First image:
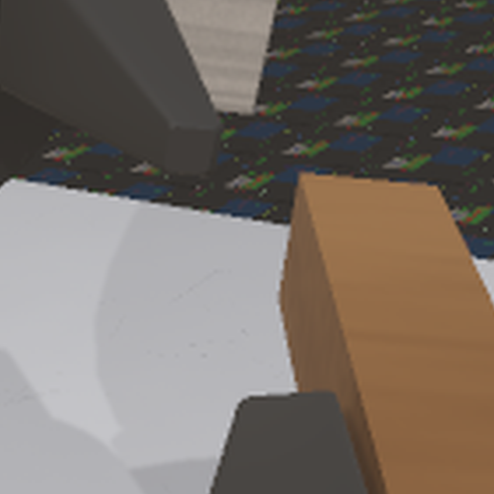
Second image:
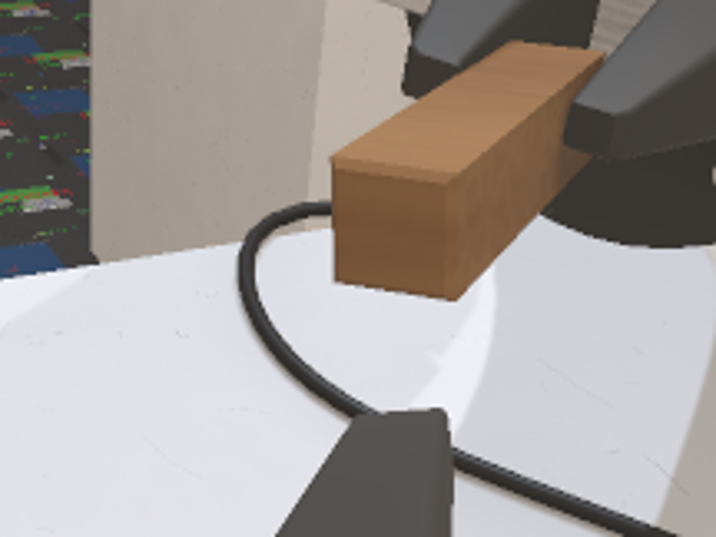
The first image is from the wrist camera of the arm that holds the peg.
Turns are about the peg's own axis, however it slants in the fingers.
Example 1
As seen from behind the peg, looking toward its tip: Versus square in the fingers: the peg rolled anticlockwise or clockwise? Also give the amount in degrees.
10 degrees clockwise
